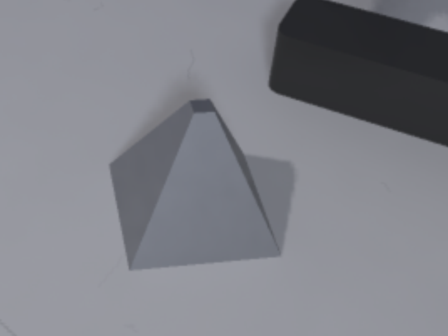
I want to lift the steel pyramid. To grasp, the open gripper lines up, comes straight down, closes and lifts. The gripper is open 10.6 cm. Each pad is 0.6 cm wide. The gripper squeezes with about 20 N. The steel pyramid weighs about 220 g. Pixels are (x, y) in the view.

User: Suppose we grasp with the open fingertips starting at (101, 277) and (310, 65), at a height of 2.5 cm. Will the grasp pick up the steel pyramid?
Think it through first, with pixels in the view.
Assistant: Way in: clear.
The fingers overlap it by 1.2 cm from their tips.
They meet a corner or a slope.
That's too steep for friction to hold.
Answer: No
